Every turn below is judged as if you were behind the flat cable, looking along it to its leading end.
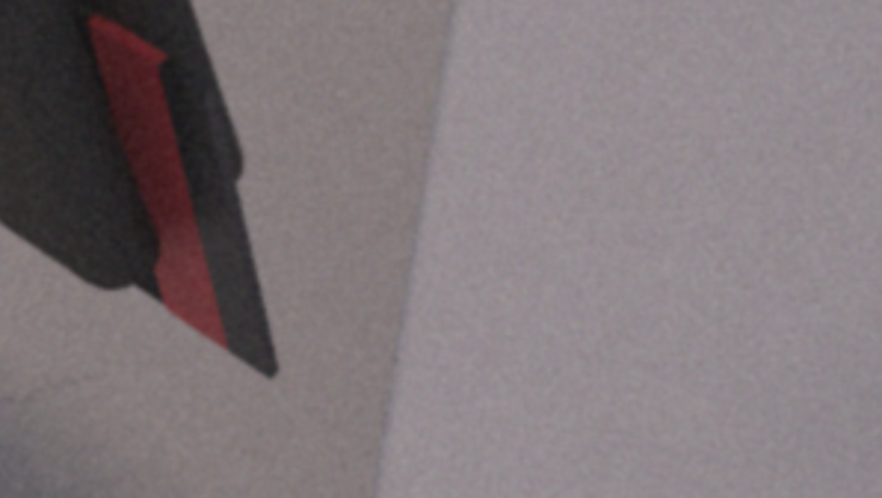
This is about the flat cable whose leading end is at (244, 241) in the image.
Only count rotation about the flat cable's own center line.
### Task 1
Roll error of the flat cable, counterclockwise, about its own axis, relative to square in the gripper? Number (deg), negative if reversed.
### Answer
+6
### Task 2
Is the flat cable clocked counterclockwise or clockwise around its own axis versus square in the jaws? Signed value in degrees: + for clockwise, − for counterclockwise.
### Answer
-6
